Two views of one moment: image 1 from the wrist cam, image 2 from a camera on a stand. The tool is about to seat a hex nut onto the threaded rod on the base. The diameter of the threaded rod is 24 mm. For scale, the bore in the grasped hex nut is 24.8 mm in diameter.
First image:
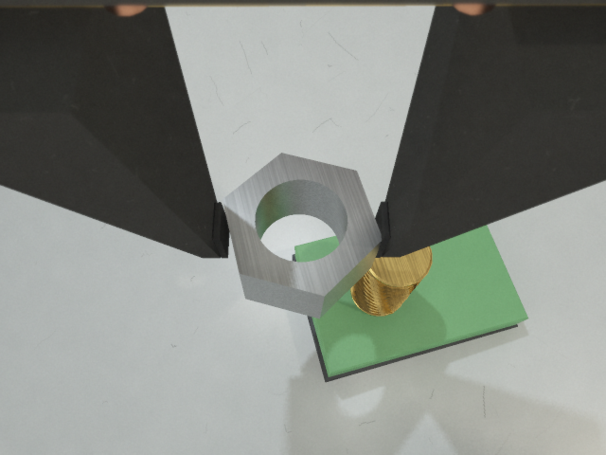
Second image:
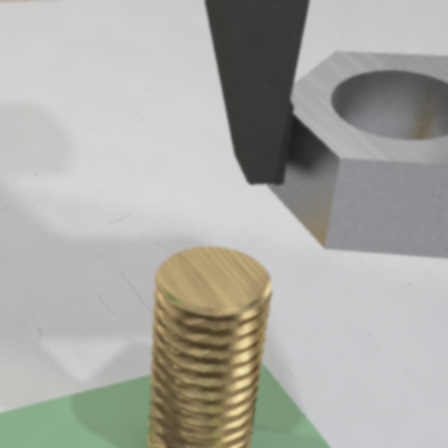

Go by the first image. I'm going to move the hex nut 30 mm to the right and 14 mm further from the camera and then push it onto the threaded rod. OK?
Not yet. Swing the hex nut's back end 4.9 degrees nearer to the camera, pivoting on its leading end. Then make that move, and guide it straight on.

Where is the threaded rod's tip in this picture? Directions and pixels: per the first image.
(397,252)

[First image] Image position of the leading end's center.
(299,250)

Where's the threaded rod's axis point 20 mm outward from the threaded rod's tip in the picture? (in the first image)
(410,230)

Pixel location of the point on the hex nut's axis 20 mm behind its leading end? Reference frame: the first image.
(301,219)

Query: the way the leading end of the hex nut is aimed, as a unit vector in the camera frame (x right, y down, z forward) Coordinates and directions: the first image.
[-0.03, 0.45, 0.89]

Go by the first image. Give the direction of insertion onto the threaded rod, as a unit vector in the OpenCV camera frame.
[0.00, 0.38, 0.93]

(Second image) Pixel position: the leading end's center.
(380,194)

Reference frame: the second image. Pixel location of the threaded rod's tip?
(213,276)

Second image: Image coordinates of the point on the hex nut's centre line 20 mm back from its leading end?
(399,105)

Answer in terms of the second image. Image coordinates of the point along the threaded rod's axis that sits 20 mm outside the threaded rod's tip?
(221,190)

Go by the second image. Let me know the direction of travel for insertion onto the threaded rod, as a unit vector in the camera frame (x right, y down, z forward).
[0.04, 0.80, 0.60]

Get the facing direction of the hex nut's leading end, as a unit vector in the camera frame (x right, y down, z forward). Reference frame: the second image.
[0.06, 0.74, 0.67]

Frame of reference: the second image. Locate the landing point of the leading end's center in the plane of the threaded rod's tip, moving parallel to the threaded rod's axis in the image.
(368,254)

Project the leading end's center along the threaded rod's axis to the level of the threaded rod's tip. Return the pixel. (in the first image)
(299,264)
